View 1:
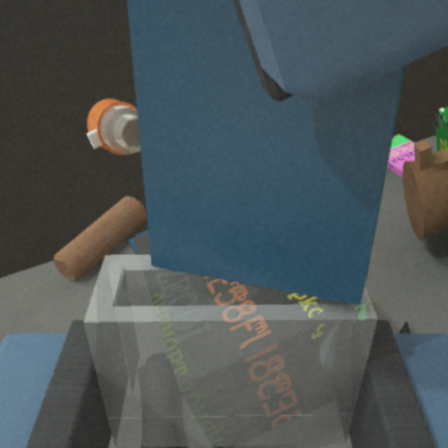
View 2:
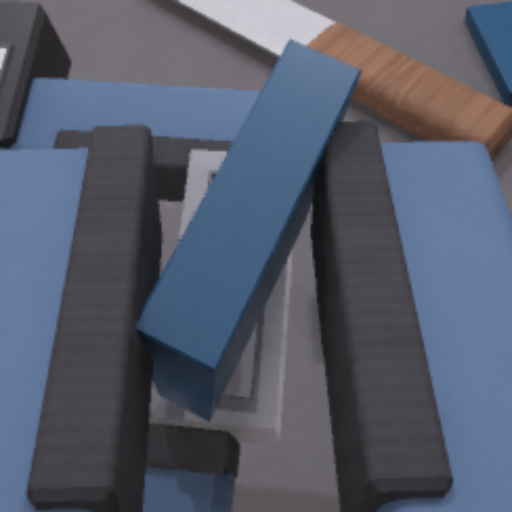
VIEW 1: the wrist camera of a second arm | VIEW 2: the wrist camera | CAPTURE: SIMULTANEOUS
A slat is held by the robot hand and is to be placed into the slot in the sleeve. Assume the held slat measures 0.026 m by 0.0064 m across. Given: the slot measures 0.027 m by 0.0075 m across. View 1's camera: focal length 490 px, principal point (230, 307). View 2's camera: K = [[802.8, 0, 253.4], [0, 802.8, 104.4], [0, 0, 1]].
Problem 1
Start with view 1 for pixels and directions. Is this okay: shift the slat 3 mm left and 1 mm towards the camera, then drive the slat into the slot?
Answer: Not yet. Swing the slat's tail end 6° towards the camera, pivoting on its tip. Roll it 21° counterclockwise, as seen from its tail end. Then make that move, and push it straight in.

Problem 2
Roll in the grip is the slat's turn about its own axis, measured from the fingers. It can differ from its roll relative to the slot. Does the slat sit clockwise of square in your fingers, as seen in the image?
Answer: Yes

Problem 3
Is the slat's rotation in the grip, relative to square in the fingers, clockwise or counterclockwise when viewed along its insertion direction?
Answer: Clockwise

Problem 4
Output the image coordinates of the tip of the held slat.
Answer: (257, 273)

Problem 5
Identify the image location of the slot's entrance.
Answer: (230, 284)

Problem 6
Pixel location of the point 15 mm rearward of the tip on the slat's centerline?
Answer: (262, 151)

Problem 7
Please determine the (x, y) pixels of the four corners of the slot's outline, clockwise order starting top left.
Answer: (124, 268), (333, 265), (345, 302), (115, 304)

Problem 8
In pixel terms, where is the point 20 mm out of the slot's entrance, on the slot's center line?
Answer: (230, 119)

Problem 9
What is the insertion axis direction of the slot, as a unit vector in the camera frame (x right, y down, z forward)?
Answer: [0.00, 0.77, 0.64]

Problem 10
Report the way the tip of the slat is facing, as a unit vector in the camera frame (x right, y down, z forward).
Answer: [-0.01, 0.84, 0.55]

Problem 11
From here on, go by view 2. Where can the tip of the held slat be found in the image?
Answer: (235, 304)

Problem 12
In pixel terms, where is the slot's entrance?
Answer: (229, 277)

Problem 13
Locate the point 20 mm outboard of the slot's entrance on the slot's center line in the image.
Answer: (215, 224)

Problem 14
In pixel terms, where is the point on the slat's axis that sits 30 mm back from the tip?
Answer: (249, 228)

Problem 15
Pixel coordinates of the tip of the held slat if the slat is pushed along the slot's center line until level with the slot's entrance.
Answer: (236, 306)

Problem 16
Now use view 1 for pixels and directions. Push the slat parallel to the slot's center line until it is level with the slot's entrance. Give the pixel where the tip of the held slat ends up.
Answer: (257, 278)

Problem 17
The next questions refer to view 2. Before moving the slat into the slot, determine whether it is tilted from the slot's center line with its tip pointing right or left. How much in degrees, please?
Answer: left, 6°

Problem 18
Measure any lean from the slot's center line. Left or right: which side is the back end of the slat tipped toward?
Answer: Right
